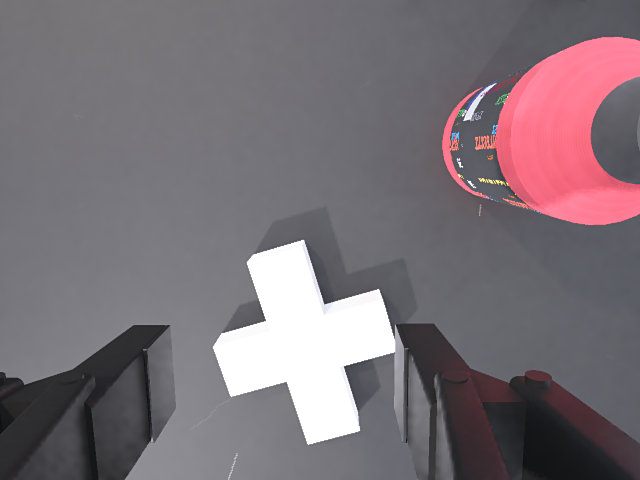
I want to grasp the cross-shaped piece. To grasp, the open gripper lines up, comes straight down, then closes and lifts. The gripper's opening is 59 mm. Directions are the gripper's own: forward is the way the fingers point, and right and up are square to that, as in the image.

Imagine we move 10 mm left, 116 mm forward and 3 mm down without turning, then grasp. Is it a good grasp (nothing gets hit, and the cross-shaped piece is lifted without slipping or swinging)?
Yes.

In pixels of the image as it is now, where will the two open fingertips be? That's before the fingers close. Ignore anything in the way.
(228, 274) and (345, 273)
